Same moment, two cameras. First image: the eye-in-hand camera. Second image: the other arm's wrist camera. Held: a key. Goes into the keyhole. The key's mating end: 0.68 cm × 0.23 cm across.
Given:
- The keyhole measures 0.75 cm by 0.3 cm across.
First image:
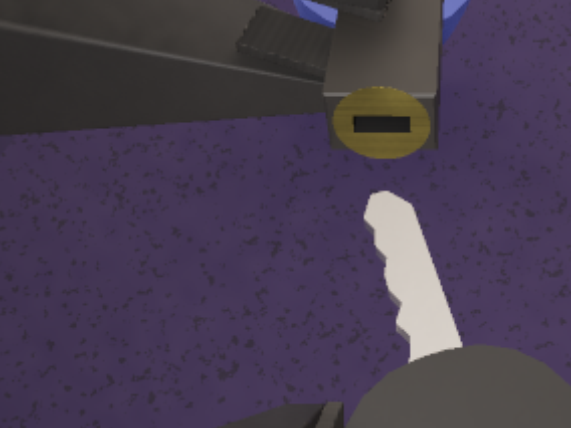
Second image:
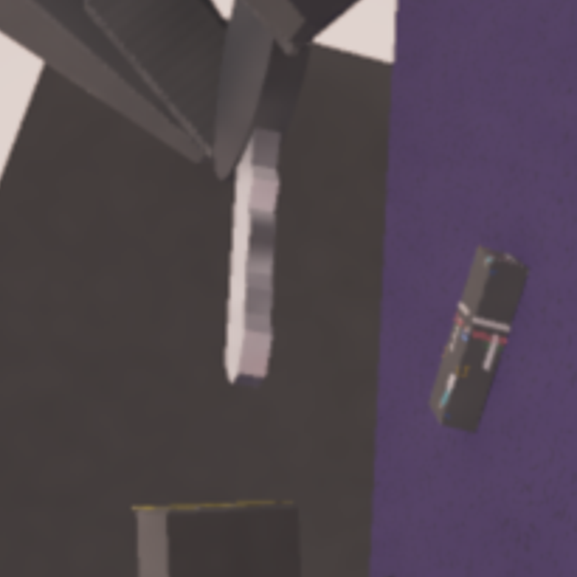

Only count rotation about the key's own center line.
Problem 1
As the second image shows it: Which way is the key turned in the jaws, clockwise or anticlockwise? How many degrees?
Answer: 2 degrees anticlockwise

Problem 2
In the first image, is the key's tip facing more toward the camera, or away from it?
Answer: Away
